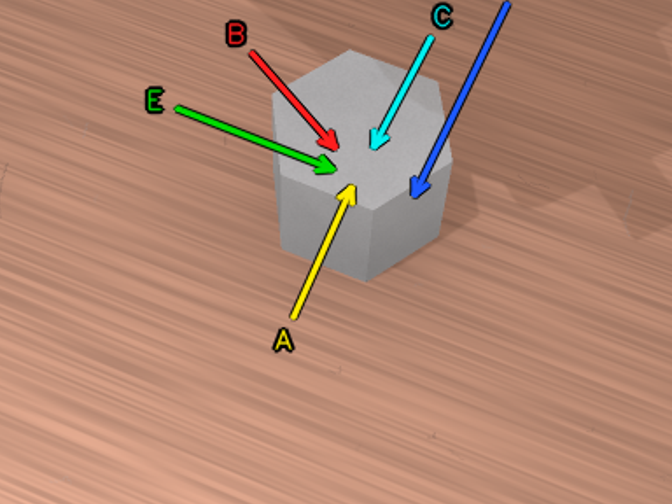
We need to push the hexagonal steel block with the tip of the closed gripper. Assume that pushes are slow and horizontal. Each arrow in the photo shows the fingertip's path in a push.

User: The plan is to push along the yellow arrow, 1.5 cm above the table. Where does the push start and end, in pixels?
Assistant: From [293, 317] to [351, 187]

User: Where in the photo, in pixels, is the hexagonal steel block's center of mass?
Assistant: [357, 167]

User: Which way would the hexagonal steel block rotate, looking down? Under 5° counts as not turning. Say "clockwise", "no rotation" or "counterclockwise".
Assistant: no rotation
